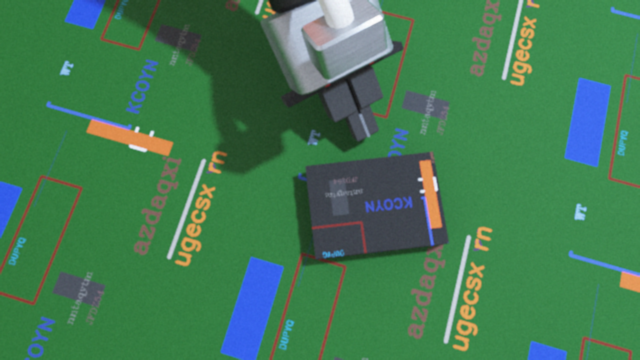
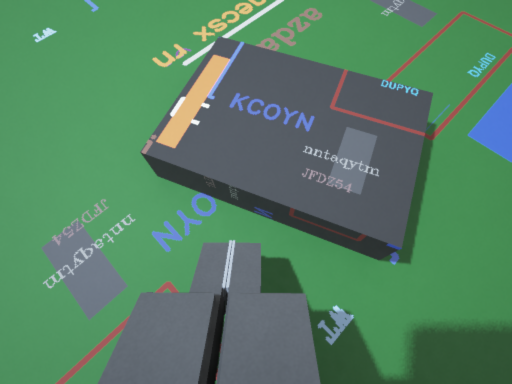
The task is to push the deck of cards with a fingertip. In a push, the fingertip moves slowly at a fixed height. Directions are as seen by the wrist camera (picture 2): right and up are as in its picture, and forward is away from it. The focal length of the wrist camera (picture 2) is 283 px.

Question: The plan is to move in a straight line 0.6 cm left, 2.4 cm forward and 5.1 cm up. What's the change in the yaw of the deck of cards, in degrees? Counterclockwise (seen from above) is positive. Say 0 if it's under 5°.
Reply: -31

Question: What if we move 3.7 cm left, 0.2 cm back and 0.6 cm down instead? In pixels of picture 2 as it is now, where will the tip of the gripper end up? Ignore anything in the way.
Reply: [121, 273]

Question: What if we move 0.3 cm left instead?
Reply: [225, 253]

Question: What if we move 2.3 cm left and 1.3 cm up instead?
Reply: [164, 213]
